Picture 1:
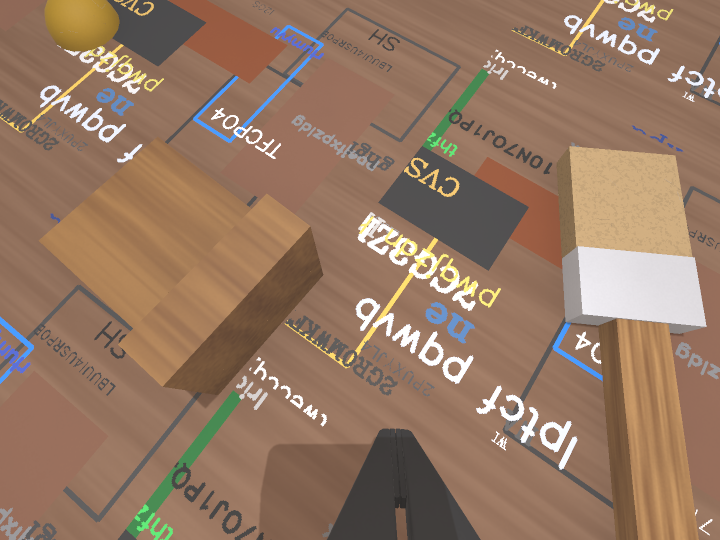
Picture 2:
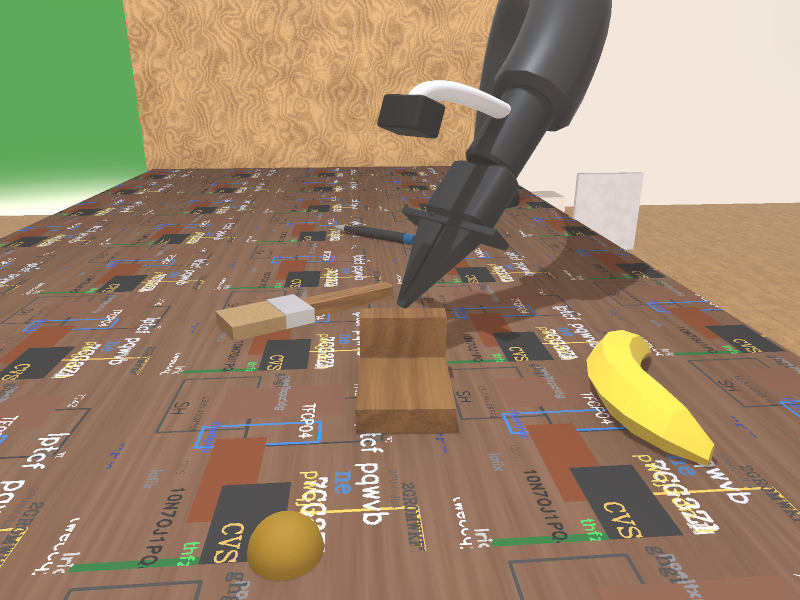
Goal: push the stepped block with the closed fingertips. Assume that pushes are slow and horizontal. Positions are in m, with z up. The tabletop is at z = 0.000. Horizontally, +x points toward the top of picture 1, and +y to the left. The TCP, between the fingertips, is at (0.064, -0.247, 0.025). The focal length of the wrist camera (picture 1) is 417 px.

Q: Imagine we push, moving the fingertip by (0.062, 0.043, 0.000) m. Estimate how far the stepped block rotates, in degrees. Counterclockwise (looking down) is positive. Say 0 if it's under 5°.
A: 13

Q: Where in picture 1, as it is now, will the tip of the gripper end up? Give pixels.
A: (263, 240)

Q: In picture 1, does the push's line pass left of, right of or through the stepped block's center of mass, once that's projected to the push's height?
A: Right of it
